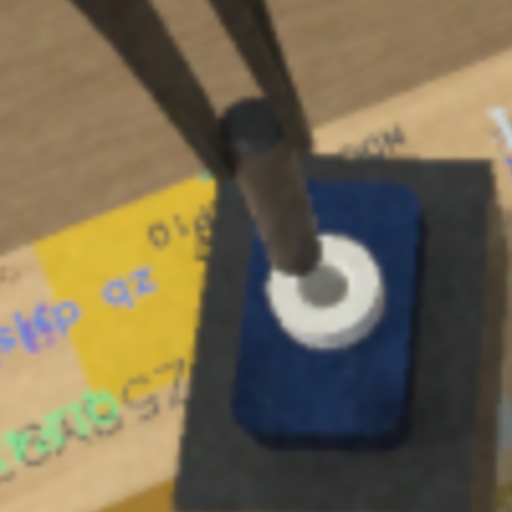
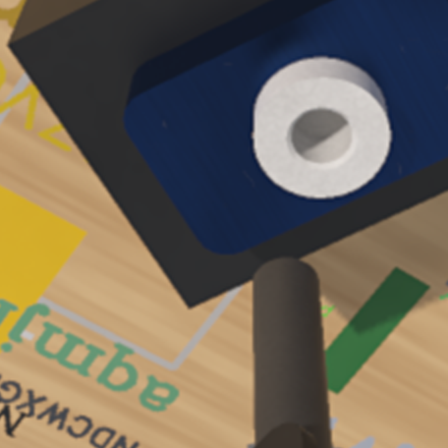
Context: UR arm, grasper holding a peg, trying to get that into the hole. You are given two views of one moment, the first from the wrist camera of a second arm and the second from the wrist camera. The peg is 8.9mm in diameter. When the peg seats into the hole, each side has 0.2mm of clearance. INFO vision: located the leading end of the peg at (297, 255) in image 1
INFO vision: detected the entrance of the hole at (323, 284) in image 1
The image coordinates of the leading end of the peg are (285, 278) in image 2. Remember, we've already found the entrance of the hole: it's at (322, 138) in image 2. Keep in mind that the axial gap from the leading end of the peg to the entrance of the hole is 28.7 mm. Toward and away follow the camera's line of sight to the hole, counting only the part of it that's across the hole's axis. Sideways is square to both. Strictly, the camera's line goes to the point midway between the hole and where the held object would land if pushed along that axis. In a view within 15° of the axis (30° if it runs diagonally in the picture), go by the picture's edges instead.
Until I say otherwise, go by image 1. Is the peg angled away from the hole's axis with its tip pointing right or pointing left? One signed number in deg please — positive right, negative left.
-4

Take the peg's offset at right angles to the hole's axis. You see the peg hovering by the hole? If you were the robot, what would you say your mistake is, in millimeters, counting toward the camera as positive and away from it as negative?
+7.7 mm

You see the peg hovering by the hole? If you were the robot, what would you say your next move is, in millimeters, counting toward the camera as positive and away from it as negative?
-7.7 mm

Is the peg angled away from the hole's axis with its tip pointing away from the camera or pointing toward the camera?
away

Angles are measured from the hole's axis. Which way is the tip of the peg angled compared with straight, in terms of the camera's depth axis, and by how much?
Away from the camera, 4°
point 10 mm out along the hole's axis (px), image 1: (312, 262)
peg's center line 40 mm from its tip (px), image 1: (257, 137)
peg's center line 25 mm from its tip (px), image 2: (292, 415)
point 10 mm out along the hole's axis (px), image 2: (324, 171)
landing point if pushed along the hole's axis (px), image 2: (284, 171)
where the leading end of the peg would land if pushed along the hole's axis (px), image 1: (331, 322)
